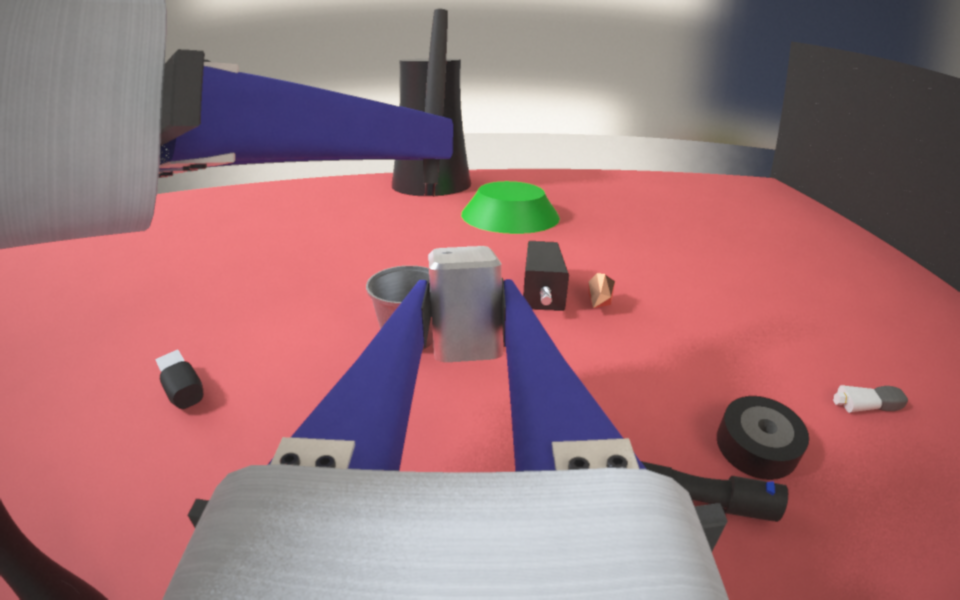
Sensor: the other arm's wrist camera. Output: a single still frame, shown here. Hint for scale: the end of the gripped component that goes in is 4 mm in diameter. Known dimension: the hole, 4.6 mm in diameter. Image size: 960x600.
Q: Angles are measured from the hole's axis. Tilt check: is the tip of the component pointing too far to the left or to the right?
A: left
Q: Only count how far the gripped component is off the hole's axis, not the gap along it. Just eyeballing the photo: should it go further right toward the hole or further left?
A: It should go further right.
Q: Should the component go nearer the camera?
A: Yes
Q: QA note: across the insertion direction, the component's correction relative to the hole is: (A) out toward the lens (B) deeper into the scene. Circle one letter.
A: A
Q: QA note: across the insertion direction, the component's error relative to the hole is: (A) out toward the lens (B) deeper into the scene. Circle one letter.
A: B
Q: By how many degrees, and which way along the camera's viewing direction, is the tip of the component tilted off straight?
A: 4° toward the camera
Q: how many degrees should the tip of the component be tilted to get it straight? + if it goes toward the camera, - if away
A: -4°
